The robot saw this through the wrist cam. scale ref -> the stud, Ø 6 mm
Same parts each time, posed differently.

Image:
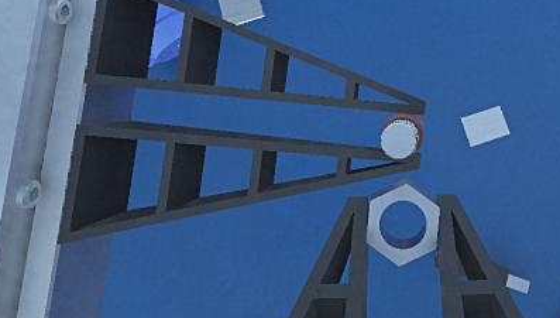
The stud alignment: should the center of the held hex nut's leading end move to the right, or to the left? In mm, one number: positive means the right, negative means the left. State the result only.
-0.9
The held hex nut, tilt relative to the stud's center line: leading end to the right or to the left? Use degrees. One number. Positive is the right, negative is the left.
-2

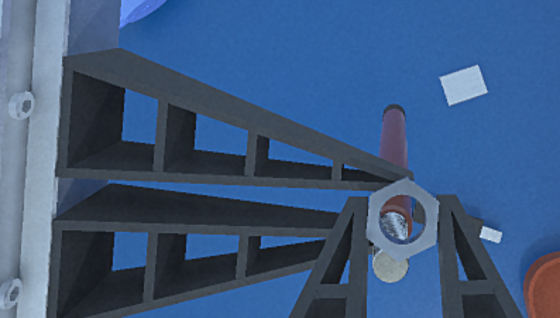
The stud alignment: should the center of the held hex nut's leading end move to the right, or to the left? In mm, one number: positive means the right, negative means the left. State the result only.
-1.9
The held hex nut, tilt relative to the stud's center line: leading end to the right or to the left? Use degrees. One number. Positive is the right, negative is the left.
+1
